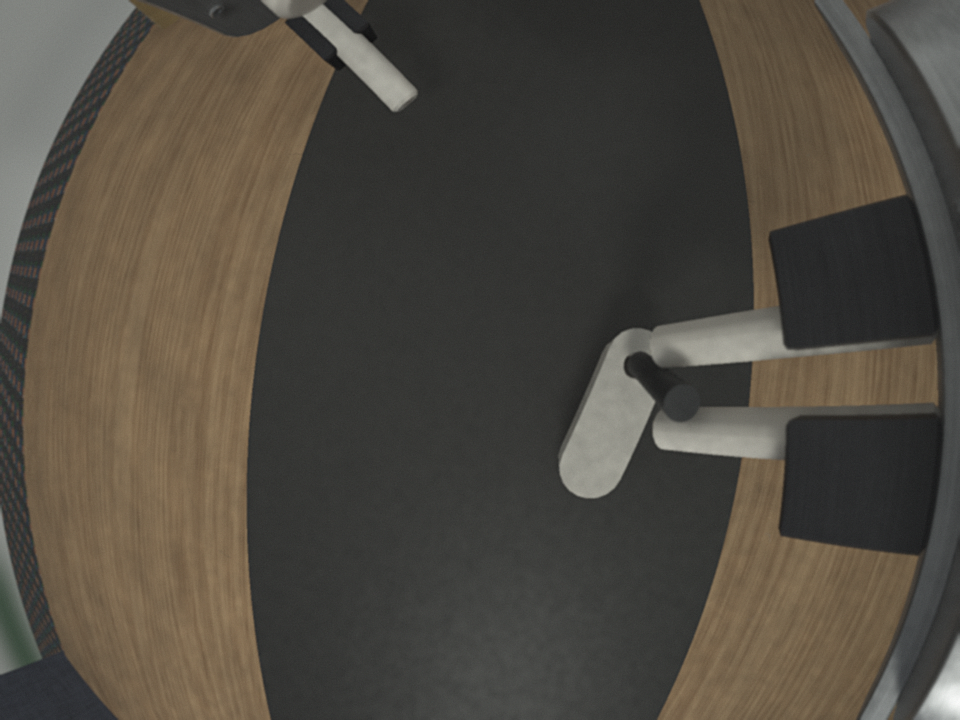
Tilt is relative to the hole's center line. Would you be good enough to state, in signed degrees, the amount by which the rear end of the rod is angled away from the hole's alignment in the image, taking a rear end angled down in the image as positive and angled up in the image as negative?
+14°

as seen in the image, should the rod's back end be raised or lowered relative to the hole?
it should be raised.
